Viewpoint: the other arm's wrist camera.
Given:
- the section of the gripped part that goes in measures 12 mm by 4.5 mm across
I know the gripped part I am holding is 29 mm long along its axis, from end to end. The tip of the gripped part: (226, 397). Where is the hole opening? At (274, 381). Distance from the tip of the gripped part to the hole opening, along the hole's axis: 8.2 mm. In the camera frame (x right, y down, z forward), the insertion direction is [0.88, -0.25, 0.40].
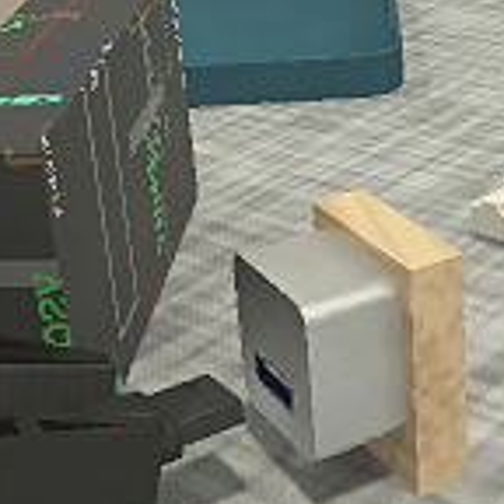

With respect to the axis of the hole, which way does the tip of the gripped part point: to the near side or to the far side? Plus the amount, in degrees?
Far side, 3°

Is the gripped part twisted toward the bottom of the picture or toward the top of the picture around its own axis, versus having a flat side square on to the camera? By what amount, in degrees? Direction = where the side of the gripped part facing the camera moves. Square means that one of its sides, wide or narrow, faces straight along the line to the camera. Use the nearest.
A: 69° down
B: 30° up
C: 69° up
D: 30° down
D

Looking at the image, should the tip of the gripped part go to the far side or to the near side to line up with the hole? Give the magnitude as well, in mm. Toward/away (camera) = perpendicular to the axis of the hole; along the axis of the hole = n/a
Near side, 1.1 mm

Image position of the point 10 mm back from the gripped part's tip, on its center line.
(171, 418)

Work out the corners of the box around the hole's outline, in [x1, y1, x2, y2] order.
[255, 351, 293, 413]

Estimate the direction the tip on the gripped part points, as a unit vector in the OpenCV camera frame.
[0.85, -0.27, 0.45]

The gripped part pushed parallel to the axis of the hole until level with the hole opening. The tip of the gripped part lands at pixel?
(271, 381)
